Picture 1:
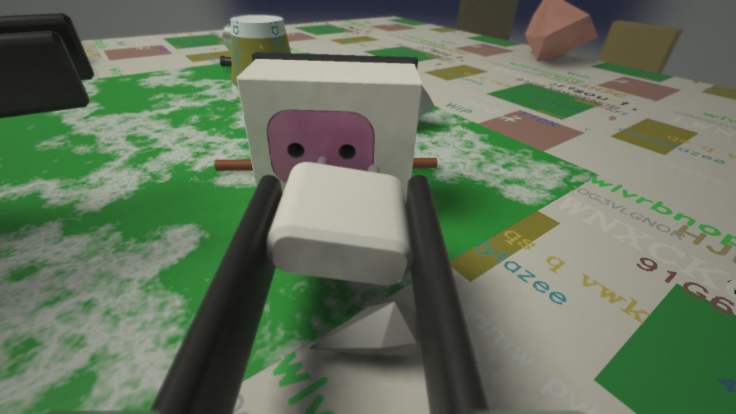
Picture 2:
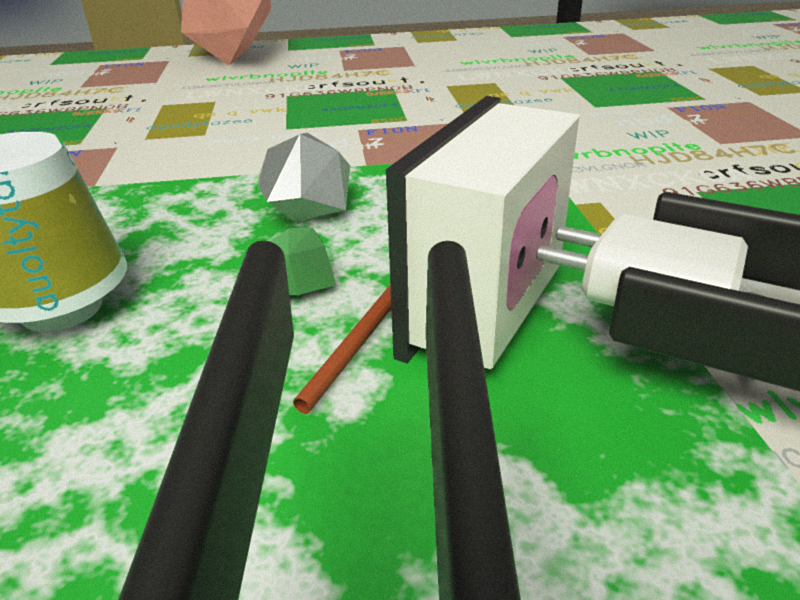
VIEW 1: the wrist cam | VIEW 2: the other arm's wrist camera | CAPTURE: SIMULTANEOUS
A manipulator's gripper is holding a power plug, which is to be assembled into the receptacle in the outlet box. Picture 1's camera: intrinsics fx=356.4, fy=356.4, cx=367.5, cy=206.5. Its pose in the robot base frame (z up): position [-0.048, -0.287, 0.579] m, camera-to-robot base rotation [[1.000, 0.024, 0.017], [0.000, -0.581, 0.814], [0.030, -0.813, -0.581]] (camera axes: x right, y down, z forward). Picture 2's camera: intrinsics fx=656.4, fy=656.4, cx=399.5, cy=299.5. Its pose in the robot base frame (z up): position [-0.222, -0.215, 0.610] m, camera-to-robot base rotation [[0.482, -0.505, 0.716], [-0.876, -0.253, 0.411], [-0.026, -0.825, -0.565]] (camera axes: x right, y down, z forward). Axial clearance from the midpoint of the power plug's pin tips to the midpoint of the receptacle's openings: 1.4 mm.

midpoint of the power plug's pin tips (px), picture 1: [348, 165]
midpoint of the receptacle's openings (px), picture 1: [321, 151]
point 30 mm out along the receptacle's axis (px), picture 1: [311, 196]
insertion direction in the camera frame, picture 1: [0.00, -0.58, 0.81]
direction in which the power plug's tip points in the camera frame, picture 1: [0.00, -0.58, 0.81]
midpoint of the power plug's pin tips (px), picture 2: [548, 242]
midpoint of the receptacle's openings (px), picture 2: [533, 242]
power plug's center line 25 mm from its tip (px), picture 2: [634, 261]
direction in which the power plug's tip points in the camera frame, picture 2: [-0.88, -0.25, 0.41]
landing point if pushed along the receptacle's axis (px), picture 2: [543, 240]
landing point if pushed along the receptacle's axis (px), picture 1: [348, 163]

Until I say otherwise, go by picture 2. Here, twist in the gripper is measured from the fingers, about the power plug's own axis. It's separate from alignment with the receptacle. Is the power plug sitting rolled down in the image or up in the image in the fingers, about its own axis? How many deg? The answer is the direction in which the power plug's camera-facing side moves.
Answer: 10.4 deg up

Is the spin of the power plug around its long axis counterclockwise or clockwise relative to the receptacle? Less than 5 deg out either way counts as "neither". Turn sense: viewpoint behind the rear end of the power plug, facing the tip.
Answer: clockwise

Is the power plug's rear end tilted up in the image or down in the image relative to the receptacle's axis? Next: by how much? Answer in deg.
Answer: 0.0 deg

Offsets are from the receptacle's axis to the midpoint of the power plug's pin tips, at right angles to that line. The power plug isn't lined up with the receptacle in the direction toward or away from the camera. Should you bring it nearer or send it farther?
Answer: Nearer

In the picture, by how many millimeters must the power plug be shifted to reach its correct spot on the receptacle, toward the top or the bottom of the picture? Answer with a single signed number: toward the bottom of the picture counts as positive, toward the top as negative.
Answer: +1 mm

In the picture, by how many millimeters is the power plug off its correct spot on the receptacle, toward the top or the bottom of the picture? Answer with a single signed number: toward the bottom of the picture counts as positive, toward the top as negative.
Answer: -1 mm

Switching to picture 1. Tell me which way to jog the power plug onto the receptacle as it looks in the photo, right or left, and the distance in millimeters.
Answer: Left, 11 millimeters

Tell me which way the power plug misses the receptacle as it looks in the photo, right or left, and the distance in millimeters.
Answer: Right, 11 millimeters
